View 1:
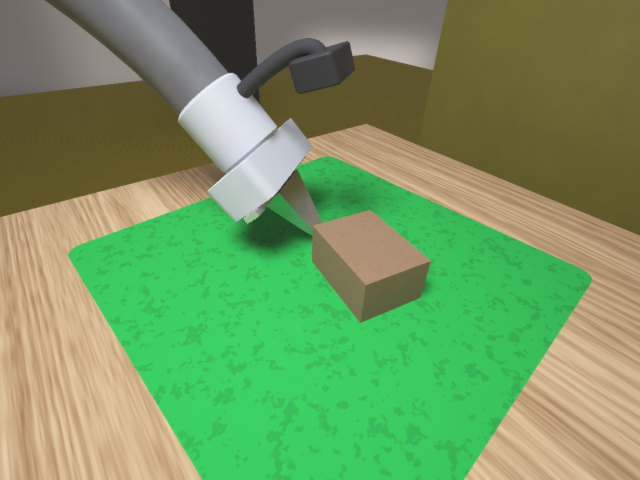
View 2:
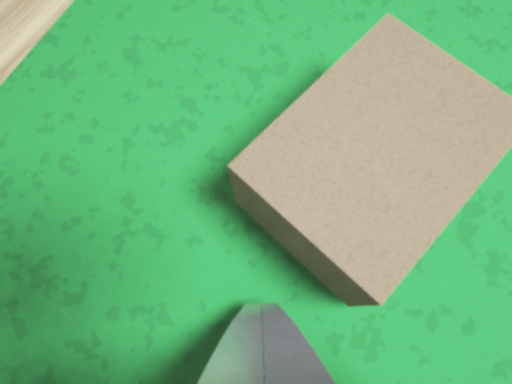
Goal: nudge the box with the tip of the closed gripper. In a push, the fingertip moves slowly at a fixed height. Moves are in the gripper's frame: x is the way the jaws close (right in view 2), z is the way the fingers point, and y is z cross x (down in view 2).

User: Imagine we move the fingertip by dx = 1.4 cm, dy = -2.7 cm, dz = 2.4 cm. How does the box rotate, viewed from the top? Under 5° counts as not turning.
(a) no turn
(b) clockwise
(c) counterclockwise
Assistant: b

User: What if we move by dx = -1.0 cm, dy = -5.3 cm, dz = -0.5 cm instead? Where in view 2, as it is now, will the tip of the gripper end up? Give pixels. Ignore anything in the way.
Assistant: (224, 189)
